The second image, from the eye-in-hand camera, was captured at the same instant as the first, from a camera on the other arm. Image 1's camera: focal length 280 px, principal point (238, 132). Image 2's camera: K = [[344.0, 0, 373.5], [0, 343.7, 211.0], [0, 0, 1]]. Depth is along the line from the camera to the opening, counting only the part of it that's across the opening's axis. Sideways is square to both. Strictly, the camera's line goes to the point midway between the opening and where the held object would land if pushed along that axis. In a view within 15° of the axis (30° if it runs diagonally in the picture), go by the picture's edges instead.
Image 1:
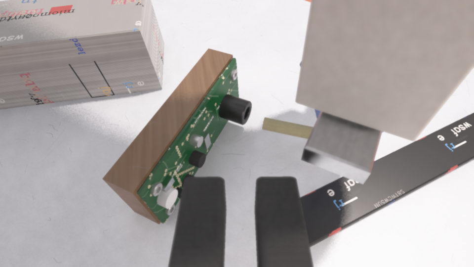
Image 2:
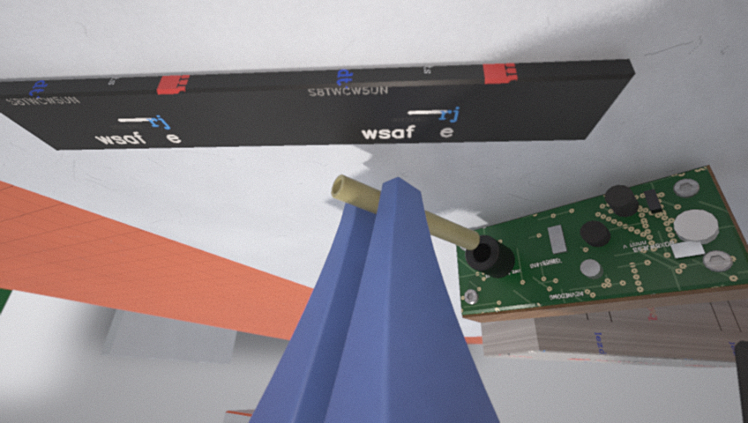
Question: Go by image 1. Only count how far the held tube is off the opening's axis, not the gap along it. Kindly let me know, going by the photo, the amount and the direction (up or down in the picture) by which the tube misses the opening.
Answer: Down, 2.0 mm

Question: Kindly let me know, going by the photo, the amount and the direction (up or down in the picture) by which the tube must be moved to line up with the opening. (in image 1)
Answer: Up, 2.0 mm

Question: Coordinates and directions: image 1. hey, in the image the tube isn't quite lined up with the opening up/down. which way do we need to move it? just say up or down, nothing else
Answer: up

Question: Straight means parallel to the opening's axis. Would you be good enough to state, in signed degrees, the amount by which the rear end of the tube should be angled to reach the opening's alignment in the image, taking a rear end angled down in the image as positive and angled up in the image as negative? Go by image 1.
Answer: +7°

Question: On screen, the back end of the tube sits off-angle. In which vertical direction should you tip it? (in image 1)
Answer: Down

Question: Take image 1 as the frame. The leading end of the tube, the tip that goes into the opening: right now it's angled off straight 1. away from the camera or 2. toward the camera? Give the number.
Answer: 2

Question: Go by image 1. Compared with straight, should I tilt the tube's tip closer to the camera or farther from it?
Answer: Farther from the camera.
